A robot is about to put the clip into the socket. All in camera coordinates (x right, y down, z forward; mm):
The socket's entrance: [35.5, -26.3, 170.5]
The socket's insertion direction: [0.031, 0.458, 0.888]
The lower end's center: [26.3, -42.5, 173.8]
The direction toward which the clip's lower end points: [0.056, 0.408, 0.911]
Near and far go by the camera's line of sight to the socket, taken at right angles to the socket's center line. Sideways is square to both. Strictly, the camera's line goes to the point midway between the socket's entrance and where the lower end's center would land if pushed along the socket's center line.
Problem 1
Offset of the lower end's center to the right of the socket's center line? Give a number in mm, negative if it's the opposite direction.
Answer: -12.6
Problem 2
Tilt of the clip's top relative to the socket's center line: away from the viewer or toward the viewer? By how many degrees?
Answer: 3° toward
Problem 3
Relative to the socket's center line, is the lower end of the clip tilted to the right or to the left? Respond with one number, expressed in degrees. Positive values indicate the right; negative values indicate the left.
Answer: 1
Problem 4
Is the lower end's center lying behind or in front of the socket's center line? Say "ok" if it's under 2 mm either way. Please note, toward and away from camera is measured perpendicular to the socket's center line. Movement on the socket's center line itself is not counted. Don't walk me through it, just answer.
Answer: behind
